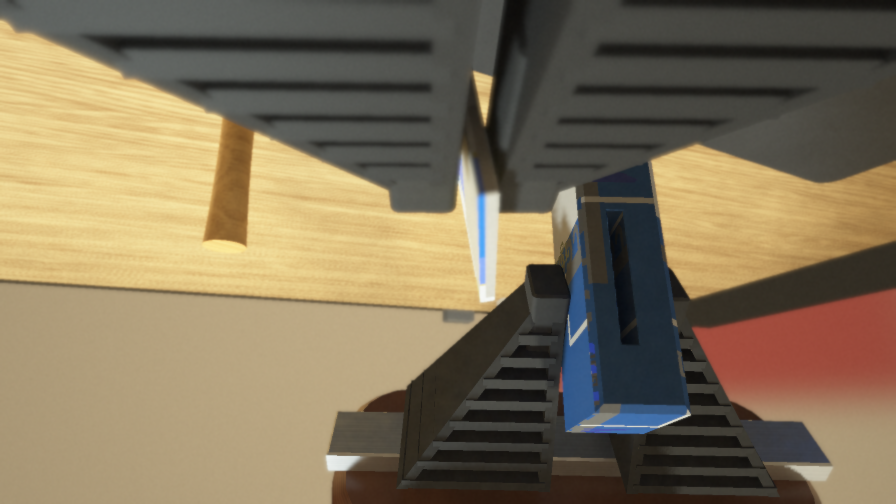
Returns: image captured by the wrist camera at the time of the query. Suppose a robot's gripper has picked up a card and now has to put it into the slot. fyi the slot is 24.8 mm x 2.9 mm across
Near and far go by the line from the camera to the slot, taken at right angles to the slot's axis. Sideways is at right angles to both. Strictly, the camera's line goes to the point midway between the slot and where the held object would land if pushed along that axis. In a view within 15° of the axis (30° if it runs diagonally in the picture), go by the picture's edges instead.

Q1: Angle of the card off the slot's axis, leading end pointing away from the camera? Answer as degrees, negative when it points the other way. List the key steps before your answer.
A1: Leading end at [473, 228]
30 mm back along its center line: [468, 105]
If it were straight, that would be at [488, 98]
The difference has a component of 13.5 px nearer to the camera
At about 7.78 px/mm, that's 13.5 / 7.78 = 1.7 mm
Its back end leans asin(1.7 / 30) = 3° that way, so its leading end points further from the camera
Final answer: 3
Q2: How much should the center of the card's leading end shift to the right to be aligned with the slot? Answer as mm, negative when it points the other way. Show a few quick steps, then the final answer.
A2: Leading end at [473, 228], slot at [622, 273]
Gap along the axis ≈ 11.5 mm
Pushed straight in, it lands at [470, 259]
Its miss has a component of 145.7 px to the left
Scale that way ≈ 5.89 px/mm
Offset = 145.7 / 5.89 = 24.7 mm
Final answer: 24.7
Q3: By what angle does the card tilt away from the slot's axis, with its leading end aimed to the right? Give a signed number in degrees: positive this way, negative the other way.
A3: 3
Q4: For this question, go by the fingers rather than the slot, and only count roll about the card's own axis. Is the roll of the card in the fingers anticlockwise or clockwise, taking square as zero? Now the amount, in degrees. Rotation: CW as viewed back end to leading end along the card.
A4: anticlockwise, 8 degrees
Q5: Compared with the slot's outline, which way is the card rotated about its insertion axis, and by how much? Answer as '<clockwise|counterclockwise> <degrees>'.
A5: counterclockwise 10
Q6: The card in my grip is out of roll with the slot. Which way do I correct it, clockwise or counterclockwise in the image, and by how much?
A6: Clockwise, by 10°.
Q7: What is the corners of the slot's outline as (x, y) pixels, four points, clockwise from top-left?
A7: [606, 210], [622, 210], [639, 344], [621, 344]
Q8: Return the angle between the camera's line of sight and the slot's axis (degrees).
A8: 29 degrees
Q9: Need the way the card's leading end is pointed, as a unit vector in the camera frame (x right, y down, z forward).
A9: [0.06, 0.39, 0.92]
